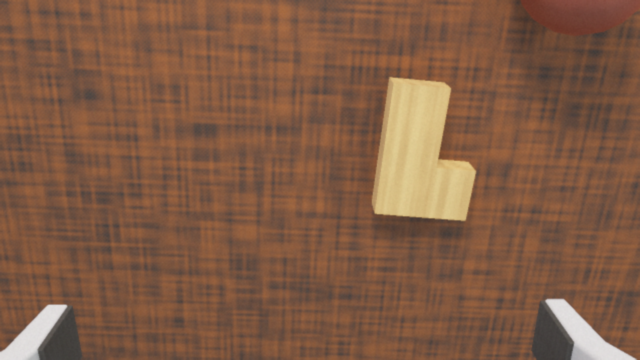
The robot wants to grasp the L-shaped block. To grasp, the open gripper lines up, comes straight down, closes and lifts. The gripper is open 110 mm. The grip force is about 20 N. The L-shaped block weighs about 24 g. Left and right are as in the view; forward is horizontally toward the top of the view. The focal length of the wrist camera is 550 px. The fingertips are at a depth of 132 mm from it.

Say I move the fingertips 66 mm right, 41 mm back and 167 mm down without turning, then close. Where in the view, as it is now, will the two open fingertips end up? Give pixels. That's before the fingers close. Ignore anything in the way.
(328, 203) and (525, 201)

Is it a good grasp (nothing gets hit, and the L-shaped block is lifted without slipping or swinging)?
Yes

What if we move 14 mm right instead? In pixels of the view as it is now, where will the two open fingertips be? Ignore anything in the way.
(135, 330) and (590, 324)

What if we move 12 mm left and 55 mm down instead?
(106, 228) and (436, 225)
